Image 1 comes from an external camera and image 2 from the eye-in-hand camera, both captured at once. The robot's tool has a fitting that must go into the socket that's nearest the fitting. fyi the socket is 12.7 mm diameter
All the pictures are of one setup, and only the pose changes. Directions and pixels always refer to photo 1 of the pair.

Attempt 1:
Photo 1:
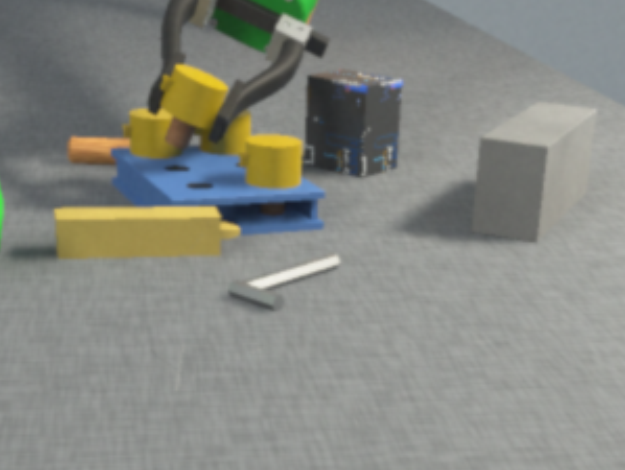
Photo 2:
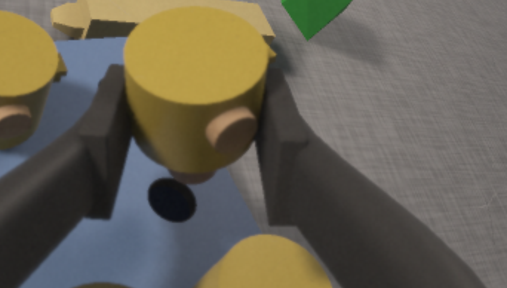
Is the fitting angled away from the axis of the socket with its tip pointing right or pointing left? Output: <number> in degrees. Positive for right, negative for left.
-21.1
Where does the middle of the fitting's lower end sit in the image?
(175, 144)
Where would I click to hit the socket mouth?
(177, 168)
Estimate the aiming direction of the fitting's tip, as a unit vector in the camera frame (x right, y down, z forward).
[-0.43, 0.82, 0.38]

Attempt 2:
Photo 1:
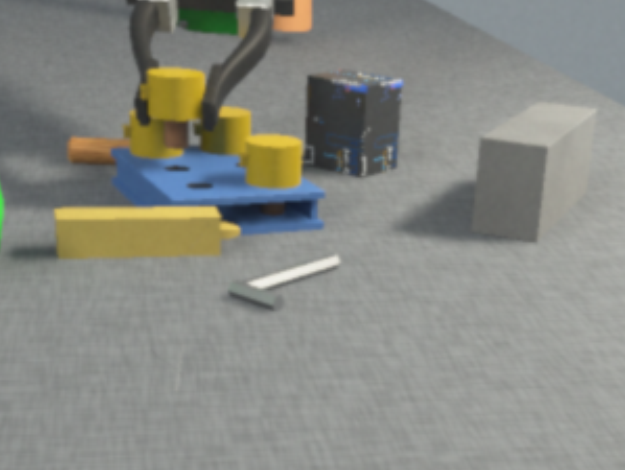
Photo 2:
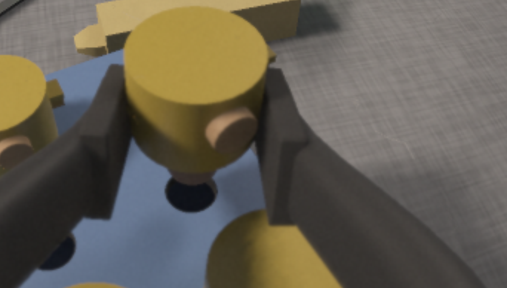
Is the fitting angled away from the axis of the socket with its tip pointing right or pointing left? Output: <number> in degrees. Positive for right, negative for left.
0.0
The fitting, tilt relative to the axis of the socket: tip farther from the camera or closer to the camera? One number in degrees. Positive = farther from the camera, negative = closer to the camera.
0.0
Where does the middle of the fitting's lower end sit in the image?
(176, 146)
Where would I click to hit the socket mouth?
(177, 168)
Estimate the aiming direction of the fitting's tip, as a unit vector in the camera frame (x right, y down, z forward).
[-0.07, 0.90, 0.42]

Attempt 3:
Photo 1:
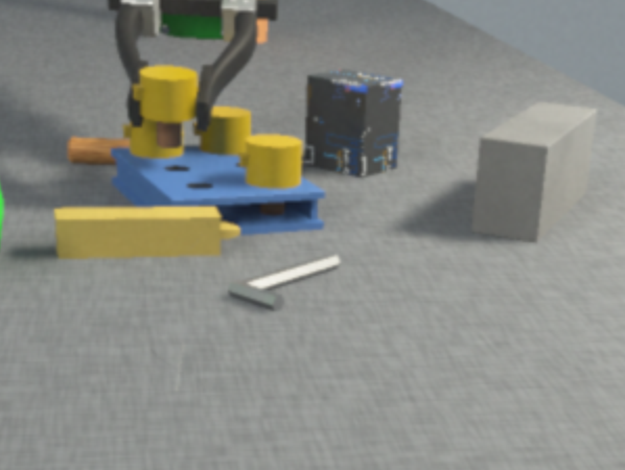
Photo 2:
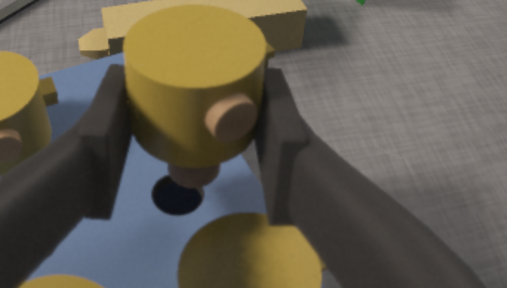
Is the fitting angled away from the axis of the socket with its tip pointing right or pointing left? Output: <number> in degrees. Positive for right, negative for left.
-0.1
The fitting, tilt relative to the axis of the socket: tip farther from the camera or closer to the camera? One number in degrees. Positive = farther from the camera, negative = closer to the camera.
4.3
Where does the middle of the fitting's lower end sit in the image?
(169, 145)
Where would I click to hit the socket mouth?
(177, 168)
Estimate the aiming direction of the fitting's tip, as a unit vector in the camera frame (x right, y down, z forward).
[-0.08, 0.87, 0.49]

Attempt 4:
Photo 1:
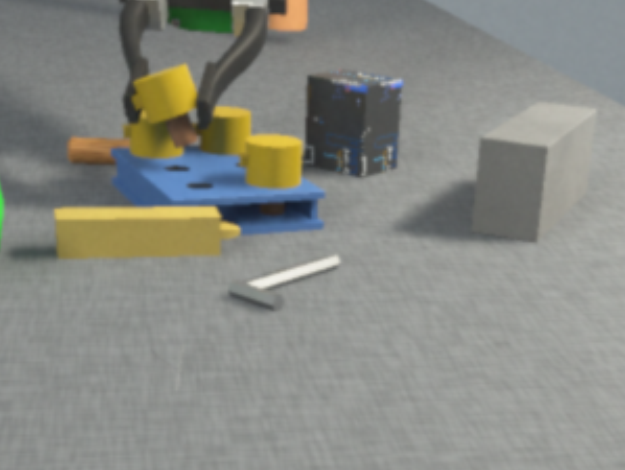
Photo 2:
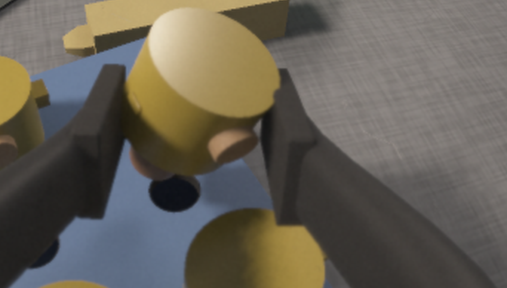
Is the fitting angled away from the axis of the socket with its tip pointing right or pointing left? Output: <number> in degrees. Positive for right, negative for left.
20.9
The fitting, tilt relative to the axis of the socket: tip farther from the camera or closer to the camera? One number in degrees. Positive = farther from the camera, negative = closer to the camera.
-6.0
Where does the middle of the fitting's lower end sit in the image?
(186, 144)
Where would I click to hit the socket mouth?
(177, 168)
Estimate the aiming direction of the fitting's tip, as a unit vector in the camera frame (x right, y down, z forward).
[0.30, 0.88, 0.37]

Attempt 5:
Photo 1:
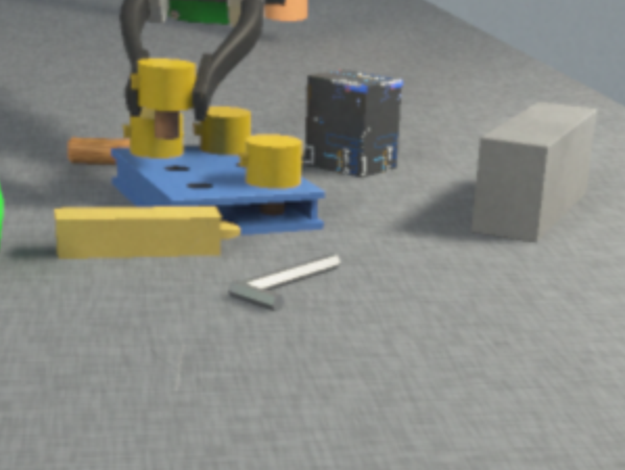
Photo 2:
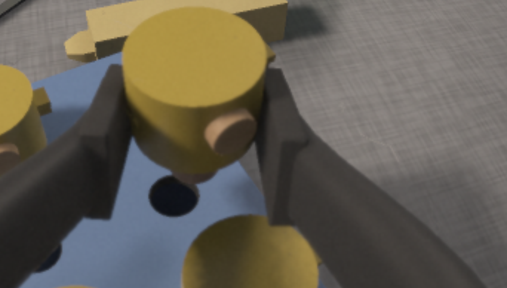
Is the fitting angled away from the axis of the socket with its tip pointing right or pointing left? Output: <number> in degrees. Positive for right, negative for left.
-0.7
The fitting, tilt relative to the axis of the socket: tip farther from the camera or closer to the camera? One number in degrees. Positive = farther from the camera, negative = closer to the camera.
-0.4
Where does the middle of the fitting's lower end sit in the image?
(167, 137)
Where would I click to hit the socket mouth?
(177, 168)
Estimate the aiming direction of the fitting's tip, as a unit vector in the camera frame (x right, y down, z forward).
[-0.08, 0.91, 0.42]
